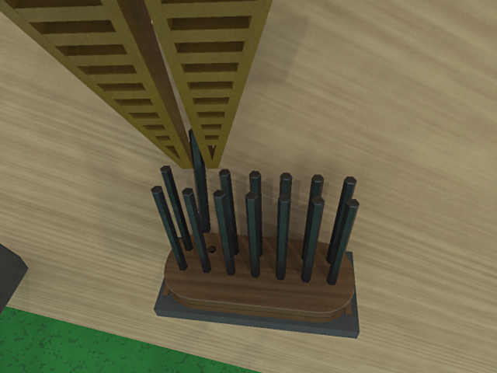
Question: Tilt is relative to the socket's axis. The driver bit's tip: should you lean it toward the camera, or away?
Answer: toward
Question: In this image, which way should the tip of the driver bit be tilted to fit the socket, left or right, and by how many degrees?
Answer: Right, 3 degrees
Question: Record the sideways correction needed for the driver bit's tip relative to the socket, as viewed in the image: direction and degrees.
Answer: Right, 3°
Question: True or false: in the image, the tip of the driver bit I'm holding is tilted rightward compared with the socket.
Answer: False
